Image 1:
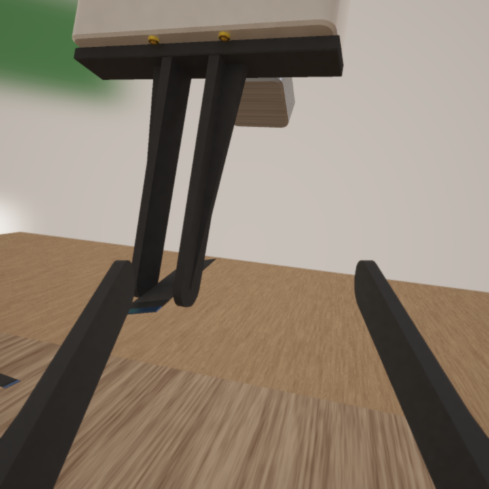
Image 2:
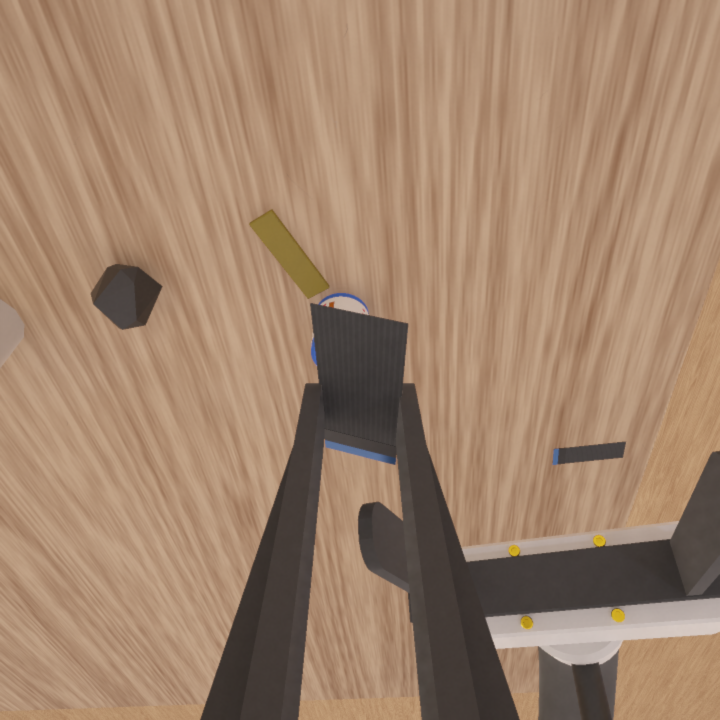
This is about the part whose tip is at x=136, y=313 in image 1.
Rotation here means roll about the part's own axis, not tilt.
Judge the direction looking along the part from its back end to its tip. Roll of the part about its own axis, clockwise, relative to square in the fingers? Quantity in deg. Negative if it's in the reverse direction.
16.3
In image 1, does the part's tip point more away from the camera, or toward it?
toward
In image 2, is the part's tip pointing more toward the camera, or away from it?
away
